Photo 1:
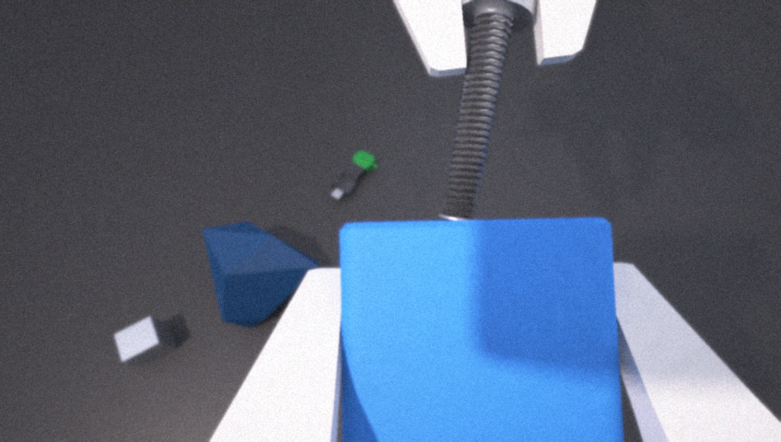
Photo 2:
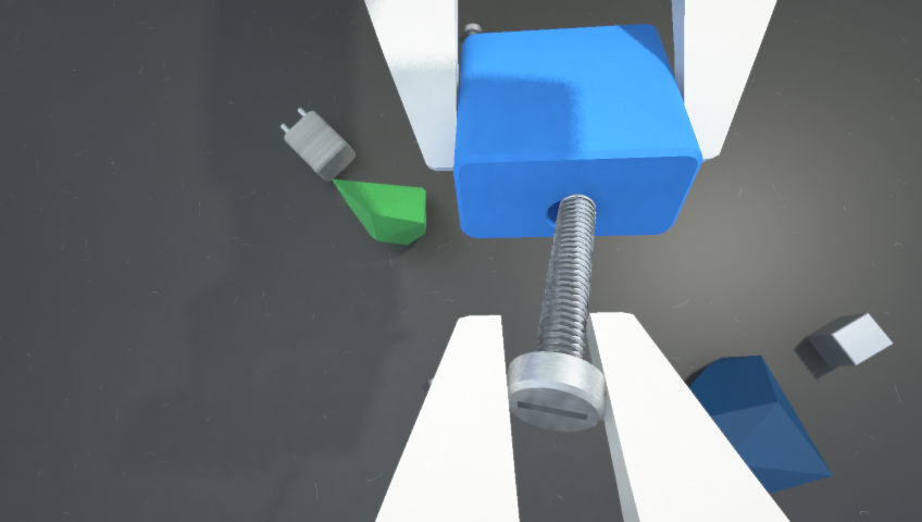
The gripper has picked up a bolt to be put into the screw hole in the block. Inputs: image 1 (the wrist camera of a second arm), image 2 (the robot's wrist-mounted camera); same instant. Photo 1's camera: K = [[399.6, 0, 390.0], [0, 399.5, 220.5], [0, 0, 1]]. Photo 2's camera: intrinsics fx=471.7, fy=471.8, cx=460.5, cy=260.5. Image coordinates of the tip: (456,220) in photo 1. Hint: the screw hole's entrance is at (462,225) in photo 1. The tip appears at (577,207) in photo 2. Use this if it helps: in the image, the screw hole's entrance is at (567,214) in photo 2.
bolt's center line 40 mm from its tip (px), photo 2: (556,371)
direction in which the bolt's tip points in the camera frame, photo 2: [0.24, -0.72, 0.65]

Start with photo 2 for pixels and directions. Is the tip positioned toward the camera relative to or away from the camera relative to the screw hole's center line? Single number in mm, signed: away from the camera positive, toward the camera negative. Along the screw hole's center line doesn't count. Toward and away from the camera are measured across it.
-3

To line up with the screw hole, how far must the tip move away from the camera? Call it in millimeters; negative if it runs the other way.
3
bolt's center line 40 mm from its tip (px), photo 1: (492,24)
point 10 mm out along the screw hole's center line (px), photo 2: (571,251)
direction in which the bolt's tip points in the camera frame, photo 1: [-0.17, 0.98, 0.07]
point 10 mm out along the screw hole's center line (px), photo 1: (460,179)

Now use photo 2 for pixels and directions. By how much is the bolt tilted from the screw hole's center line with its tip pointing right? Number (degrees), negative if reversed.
9

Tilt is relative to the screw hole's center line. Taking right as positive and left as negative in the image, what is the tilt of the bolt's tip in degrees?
9°
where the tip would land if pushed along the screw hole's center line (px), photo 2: (577,204)

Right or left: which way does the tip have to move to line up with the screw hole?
left
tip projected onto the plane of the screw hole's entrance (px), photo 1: (456,224)

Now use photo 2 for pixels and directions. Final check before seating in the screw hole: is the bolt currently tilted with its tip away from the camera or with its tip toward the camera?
It is tilted with its tip 10° away from the camera.

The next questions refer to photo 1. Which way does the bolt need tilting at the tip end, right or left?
Right

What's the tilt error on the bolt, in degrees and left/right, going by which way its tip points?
12° left

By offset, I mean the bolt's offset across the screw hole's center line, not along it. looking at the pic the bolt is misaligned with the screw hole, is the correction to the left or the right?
to the right

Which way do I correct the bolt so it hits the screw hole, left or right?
right
